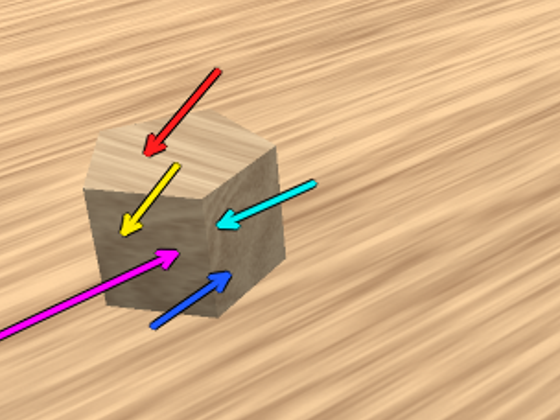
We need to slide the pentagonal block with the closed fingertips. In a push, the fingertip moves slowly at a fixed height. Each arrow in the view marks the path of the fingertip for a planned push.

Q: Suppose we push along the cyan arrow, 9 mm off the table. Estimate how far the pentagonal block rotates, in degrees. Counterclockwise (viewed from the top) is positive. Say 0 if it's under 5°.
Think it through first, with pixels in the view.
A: The push goes from (313, 183) to (220, 225).
In the view, it goes mostly left.
The center of mass is at (183, 211). Projected to the push's height, it's at (187, 241).
The push's line passes through the center of mass.
Pushing left, through the center of mass, slides it with almost no turn.
Answer: 0
